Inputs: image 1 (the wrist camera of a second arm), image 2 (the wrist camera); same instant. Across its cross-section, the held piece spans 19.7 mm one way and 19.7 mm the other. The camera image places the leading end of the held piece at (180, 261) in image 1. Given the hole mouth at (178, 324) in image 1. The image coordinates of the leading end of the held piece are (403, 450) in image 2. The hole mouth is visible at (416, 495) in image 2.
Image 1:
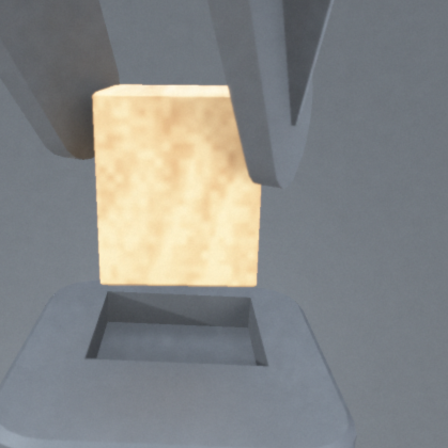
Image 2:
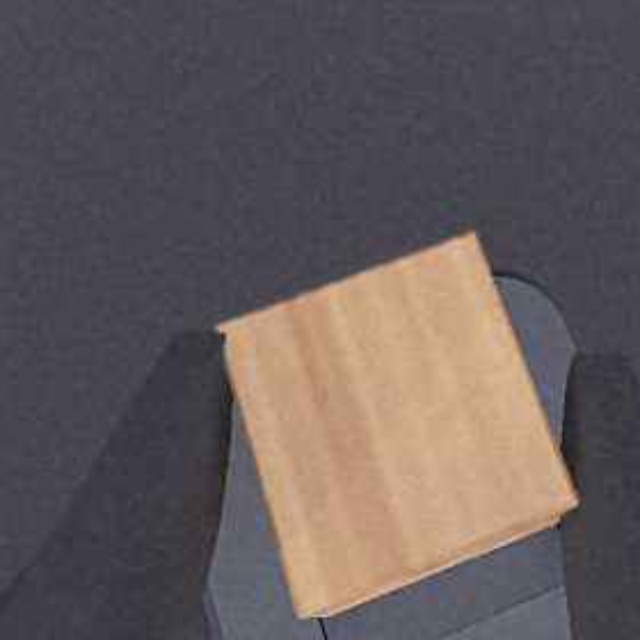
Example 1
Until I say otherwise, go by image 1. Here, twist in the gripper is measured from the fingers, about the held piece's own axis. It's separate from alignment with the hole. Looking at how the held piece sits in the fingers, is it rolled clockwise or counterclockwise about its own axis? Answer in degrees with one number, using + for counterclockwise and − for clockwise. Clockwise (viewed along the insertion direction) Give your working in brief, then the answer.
Across its leading end, its midline runs from (111, 261) to (249, 262)
Square in the fingers, that would run from (119, 252) to (246, 271)
So it's rolled about 23° counterclockwise
=> 23
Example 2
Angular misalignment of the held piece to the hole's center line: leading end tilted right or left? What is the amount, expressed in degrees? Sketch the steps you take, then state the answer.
Leading end at (180, 261)
20 mm back along its center line: (181, 117)
If it were straight, that would be at (186, 117)
The difference has a component of 5.9 px left
At about 7.64 px/mm, that's 5.9 / 7.64 = 0.8 mm
Its rear end leans asin(0.8 / 20) = 2° that way, so its leading end points right
=> 2 degrees right
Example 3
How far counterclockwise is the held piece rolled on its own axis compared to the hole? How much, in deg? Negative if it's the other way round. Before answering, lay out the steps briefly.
Across its leading end, its midline runs from (111, 261) to (249, 262)
Matched to the hole, that would run from (110, 261) to (249, 262)
So it's rolled about 1° clockwise
=> -1
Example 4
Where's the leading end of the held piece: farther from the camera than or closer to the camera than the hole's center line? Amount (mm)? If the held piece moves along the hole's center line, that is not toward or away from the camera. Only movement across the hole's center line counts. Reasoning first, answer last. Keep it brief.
Leading end at (180, 261), hole at (178, 324)
Gap along the axis ≈ 8.3 mm
Pushed straight in, it lands at (177, 315)
Its miss has a component of 8.8 px farther from the camera
Scale that way ≈ 2.85 px/mm
Offset = 8.8 / 2.85 = 3.1 mm
=> 3.1 mm farther
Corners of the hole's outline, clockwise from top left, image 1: (107, 291), (250, 297), (268, 366), (84, 358)
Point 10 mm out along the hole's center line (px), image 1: (181, 257)
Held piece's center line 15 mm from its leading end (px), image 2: (396, 427)
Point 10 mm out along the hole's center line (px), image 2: (417, 483)
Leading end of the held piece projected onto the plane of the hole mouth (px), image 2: (403, 461)
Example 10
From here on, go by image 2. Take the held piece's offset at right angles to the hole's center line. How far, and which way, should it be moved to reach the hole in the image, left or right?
1.2 mm right
